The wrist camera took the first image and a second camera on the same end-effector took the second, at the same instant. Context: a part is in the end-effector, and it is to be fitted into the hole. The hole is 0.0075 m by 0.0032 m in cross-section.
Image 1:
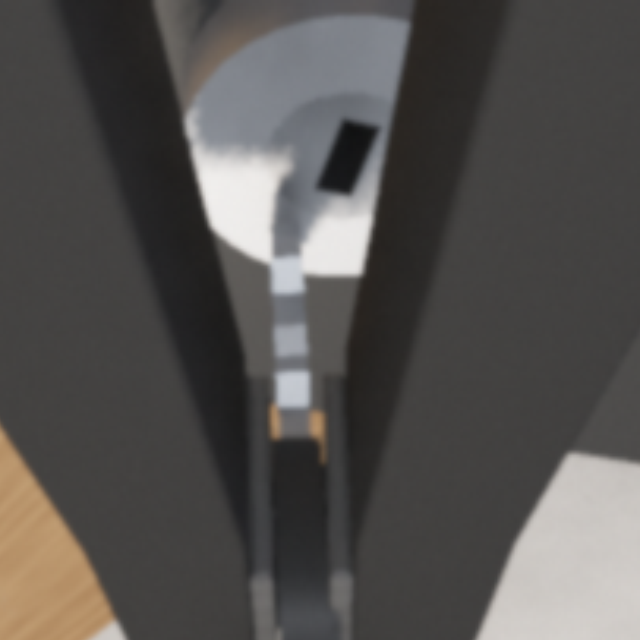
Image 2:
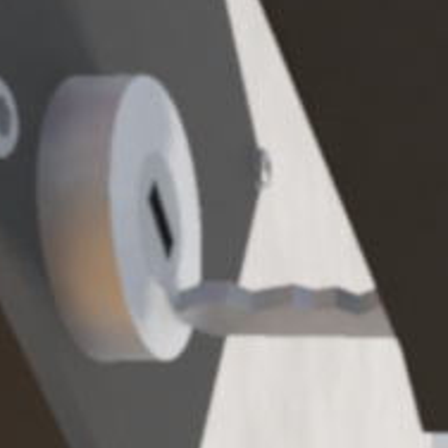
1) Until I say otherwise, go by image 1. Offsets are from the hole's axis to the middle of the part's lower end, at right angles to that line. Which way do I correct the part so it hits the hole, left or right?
right
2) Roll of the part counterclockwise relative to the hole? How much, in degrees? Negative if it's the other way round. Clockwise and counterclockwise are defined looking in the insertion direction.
17.3
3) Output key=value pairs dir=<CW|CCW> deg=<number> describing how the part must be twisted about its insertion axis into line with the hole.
dir=CW deg=17.3
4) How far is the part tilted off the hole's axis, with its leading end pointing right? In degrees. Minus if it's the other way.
-0.8
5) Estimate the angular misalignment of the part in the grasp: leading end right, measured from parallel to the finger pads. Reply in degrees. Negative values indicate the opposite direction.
-0.9
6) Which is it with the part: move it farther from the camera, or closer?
Move it closer to the camera, 7.2 mm.
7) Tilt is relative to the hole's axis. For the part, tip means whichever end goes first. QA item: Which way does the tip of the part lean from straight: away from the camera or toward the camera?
The tip leans 5.1° toward the camera.
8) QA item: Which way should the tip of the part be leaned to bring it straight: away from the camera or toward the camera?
The tip should be leaned 5.1° away from the camera.
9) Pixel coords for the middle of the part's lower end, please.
(285, 230)
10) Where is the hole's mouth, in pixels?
(347, 158)
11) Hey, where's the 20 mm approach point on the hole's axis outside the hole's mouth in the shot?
(357, 362)
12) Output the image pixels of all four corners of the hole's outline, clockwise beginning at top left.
(342, 117), (381, 126), (351, 196), (314, 189)
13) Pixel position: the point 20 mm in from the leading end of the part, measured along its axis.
(295, 440)
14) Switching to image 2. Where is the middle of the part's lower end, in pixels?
(180, 307)
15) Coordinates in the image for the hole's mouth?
(160, 221)
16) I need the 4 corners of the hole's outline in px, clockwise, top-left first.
(154, 178), (173, 241), (167, 262), (147, 198)
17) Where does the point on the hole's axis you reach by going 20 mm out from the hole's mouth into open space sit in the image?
(371, 217)
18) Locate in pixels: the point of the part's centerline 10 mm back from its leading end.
(282, 309)
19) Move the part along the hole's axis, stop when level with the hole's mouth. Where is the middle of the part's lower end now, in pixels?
(177, 307)
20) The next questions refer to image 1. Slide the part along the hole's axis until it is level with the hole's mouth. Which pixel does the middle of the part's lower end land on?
(285, 228)
